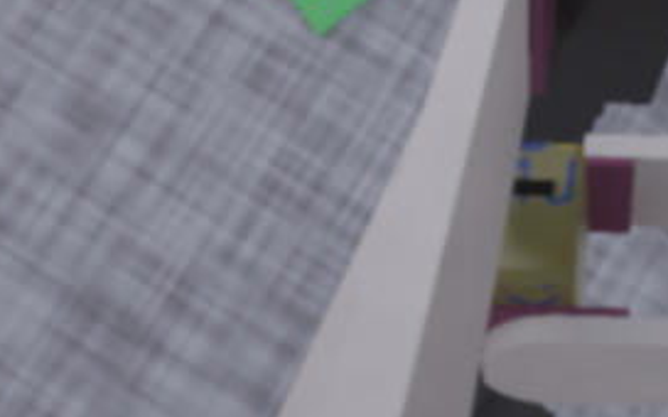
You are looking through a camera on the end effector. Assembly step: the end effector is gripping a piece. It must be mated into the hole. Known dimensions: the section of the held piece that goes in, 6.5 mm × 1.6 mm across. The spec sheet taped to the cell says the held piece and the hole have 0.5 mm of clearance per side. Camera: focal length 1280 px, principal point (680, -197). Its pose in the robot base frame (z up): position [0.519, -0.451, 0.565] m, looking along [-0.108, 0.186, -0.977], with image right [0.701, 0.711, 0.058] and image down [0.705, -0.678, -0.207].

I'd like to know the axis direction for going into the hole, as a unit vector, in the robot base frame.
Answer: [0.41, -0.38, -0.83]
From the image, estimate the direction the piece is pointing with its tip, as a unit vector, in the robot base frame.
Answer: [0.14, -0.61, -0.78]
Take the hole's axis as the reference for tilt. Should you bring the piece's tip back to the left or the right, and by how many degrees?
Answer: The right, 20.3°
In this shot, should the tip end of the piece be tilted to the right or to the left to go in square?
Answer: It should be tilted to the right.
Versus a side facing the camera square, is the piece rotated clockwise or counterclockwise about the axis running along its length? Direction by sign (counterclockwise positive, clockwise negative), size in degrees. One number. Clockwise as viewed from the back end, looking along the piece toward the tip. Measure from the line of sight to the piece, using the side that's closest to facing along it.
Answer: +33.6
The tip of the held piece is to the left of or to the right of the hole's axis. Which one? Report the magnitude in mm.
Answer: left, 0.5 mm
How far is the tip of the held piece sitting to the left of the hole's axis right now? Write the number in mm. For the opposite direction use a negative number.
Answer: +0.5
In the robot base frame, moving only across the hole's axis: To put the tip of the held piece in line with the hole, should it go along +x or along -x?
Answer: +x
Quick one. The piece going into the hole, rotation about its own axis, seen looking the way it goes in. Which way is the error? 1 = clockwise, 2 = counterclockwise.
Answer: 2
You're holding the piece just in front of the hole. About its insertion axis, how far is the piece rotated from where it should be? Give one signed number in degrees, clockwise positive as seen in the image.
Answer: -12.0°
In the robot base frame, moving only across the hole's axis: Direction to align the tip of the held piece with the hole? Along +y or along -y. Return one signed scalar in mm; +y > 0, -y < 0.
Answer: -0.3
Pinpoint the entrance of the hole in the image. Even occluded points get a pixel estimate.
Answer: (530, 187)
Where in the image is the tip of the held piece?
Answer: (522, 146)
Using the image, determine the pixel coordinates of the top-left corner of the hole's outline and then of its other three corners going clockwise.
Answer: (506, 179), (554, 180), (553, 195), (505, 194)
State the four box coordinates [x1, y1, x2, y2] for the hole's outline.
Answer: [505, 179, 554, 195]
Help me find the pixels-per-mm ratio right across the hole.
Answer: 6.6
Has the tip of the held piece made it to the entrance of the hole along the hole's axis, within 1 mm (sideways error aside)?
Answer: no
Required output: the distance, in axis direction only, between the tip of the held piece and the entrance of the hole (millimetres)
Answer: 9.5 mm
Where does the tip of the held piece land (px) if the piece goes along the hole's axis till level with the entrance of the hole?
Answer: (526, 179)
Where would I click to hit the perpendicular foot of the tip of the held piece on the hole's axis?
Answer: (526, 154)
